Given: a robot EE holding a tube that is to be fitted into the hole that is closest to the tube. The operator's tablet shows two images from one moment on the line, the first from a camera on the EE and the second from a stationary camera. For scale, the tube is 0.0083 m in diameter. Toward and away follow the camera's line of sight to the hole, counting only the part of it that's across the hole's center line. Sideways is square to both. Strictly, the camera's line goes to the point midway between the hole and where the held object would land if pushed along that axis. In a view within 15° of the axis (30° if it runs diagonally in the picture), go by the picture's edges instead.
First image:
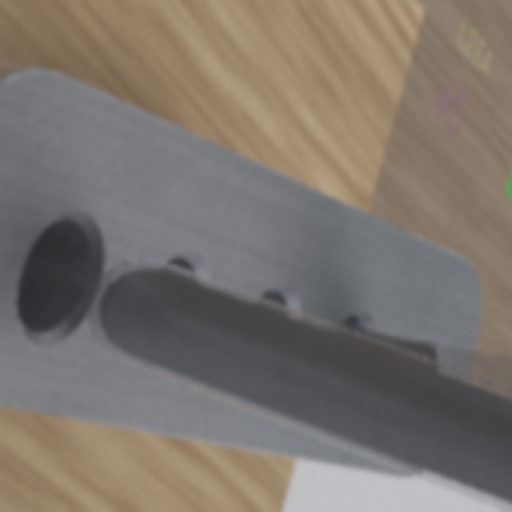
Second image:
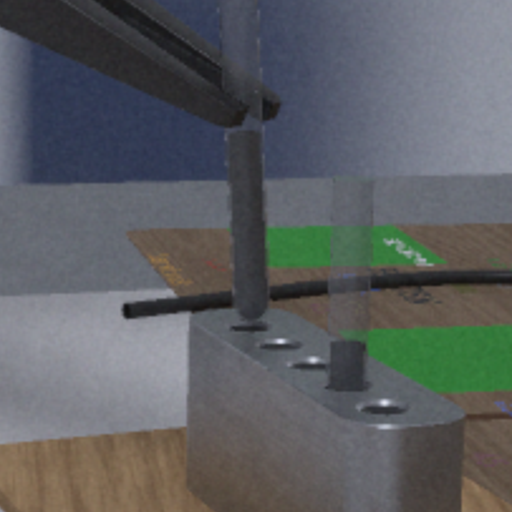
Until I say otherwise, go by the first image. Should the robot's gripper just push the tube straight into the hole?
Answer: Not yet. Tilt the tube's back end 6 deg toward the top of the picture and 4 deg toward the viewer, pivoting on its leading end. Shift the tube 1 mm toward the top of the picture and 3 mm toward the viewer. Then slide it straight in.
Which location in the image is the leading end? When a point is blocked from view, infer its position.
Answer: [99, 294]
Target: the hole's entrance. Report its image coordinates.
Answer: [62, 278]
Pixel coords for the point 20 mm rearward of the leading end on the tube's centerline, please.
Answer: [309, 374]
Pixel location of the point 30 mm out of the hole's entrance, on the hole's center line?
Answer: [387, 356]
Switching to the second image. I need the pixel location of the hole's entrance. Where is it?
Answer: [249, 326]
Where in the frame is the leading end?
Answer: [252, 322]
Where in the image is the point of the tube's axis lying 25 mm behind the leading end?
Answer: [247, 215]
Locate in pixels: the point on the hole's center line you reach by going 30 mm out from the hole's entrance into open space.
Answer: [252, 195]
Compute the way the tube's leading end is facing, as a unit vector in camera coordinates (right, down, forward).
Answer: [0.01, 0.95, 0.30]
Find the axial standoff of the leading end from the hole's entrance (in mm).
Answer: 2
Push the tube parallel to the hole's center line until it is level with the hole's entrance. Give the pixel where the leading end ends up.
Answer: [252, 329]
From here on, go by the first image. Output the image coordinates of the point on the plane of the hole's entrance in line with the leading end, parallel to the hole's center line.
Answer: [83, 290]
